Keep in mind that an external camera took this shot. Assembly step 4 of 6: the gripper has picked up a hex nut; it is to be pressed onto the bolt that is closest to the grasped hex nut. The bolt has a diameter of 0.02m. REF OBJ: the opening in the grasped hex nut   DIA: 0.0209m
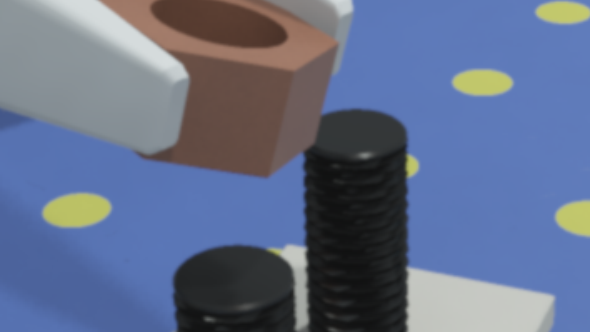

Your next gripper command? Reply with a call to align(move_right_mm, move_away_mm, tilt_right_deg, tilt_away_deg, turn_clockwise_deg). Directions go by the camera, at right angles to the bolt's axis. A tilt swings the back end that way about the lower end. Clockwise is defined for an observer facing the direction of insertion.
align(4.2, -3.9, -15, -4, 0)

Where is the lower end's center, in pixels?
[196, 126]

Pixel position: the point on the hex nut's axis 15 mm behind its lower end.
[216, 34]

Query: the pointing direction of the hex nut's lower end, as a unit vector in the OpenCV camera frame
[-0.22, 0.89, 0.39]

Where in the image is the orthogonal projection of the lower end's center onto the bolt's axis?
[224, 136]

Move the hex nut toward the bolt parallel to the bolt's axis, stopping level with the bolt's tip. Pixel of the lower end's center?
[205, 263]
